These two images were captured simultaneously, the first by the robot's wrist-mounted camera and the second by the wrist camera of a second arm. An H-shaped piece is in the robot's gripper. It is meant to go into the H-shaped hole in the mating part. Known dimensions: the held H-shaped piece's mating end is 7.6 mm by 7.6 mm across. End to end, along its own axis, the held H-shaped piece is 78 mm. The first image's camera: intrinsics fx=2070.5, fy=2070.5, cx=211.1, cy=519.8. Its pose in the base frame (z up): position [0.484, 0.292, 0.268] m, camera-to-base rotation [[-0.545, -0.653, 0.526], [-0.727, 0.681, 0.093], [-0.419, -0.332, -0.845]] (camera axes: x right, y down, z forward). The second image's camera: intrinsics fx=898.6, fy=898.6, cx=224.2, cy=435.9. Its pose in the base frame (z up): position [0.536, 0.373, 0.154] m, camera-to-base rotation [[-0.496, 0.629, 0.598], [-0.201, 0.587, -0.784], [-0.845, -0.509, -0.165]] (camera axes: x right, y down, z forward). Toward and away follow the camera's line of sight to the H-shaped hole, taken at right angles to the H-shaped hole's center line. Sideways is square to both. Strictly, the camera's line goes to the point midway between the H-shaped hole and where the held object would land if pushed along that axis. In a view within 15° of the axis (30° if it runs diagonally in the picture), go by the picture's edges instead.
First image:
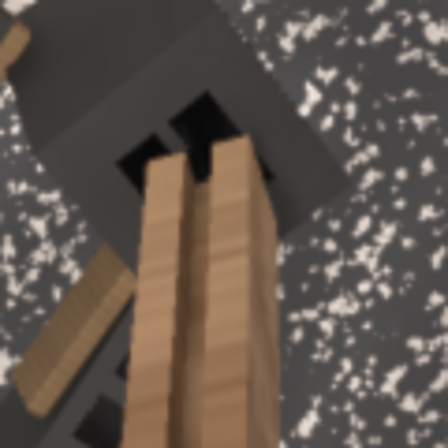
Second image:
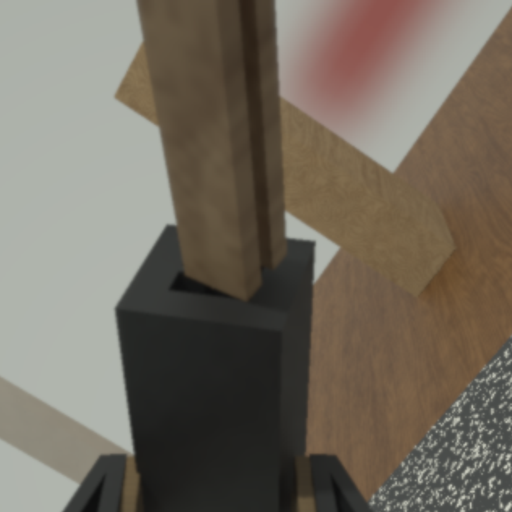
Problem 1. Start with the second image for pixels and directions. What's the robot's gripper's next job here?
Swing the H-shaped piece's back end 4° right and 13° farther from the camera, pivoting on its tip. Twist it 20° counterclockwise, as seen from its back end. Move the H-shaped piece 1.8 mm left and 0.5 mm farther from the camera. Then push it straight in.
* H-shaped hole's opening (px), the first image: (195, 170)
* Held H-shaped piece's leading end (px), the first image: (213, 194)
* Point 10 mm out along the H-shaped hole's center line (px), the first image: (220, 215)
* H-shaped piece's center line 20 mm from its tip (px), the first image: (208, 333)
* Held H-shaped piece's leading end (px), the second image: (236, 264)
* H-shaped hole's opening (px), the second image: (219, 273)
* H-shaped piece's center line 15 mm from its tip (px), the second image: (222, 144)
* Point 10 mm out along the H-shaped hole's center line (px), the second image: (216, 184)
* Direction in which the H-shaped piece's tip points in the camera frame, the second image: [0.09, 0.56, 0.82]
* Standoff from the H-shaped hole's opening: 1.3 mm
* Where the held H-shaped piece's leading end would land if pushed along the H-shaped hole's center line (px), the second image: (236, 275)
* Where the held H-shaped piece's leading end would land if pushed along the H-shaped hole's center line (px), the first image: (210, 188)
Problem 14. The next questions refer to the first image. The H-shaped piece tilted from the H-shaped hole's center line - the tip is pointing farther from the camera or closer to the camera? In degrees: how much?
2° closer
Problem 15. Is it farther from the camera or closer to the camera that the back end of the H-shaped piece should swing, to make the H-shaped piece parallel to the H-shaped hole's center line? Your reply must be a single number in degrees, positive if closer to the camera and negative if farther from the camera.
2
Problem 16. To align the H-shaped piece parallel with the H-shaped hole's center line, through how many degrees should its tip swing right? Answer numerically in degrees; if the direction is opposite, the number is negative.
-14
